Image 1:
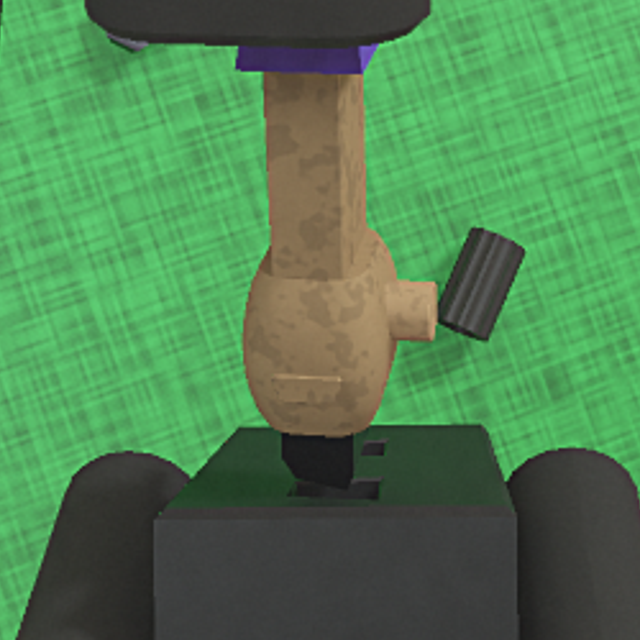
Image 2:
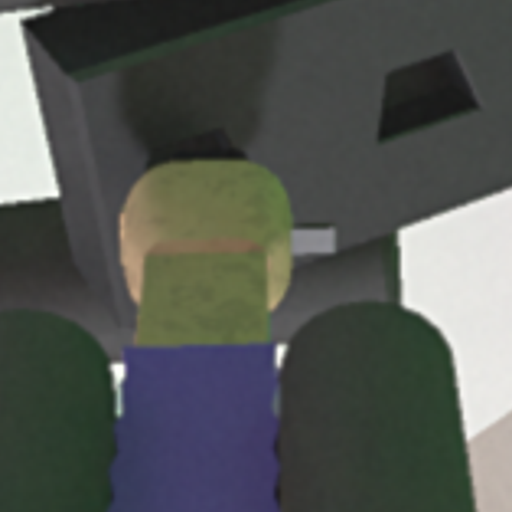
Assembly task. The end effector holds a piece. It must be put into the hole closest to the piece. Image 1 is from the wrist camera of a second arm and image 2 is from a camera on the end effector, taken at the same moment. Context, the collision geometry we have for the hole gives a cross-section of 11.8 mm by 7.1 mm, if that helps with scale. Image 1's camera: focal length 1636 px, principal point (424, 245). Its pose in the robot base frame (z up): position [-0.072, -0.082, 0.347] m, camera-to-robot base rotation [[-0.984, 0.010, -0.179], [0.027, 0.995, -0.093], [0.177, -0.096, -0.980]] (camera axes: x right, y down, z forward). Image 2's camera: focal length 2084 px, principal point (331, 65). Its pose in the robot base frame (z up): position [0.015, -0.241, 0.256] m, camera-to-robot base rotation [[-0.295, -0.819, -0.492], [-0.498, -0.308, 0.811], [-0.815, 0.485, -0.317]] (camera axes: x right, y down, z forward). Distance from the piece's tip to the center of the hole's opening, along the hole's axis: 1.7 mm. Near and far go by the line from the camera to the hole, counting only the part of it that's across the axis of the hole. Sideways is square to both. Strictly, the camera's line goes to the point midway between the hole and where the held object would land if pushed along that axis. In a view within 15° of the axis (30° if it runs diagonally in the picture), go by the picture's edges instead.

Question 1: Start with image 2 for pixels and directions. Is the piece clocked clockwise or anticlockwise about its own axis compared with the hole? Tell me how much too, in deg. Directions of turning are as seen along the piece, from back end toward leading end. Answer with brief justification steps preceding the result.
Across its leading end, its midline runs from (171, 170) to (250, 169)
Matched to the hole, that would run from (172, 175) to (250, 164)
So it's rolled about 8° clockwise
So: 8° clockwise

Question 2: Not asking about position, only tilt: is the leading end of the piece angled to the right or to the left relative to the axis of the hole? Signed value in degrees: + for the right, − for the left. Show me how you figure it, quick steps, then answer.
Leading end at (211, 170)
50 mm back along its center line: (197, 499)
If it were straight, that would be at (448, 434)
The difference has a component of 230.1 px to the left
At about 13.41 px/mm, that's 230.1 / 13.41 = 17.2 mm
Its back end leans asin(17.2 / 50) = 20° that way, so its leading end points to the right
So: +20

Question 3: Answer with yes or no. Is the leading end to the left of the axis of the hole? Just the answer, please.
no
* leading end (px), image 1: (328, 465)
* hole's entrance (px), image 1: (336, 488)
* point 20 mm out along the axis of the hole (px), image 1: (334, 251)
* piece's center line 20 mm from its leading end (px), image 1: (320, 249)
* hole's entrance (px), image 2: (191, 174)
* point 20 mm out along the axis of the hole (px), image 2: (271, 265)
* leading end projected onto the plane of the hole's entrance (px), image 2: (204, 162)
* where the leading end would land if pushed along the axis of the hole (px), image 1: (328, 485)

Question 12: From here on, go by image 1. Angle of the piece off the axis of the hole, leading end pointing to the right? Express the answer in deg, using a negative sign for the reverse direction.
+1
